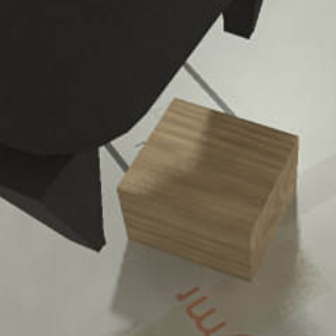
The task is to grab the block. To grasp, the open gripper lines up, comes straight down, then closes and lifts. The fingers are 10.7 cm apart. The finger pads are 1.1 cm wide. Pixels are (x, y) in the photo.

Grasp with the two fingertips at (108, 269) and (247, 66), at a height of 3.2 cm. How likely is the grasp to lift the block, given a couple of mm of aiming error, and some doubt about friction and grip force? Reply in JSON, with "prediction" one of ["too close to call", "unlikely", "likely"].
{"prediction": "too close to call"}
